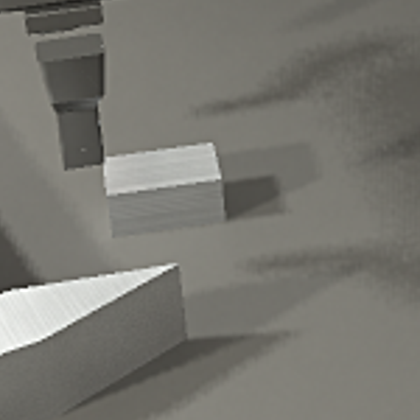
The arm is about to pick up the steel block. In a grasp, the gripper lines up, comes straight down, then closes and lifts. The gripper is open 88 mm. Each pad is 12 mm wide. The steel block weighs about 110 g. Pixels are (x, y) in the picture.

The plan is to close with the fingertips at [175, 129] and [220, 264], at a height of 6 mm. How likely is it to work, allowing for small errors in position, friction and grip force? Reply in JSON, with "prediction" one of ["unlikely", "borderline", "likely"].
{"prediction": "likely"}
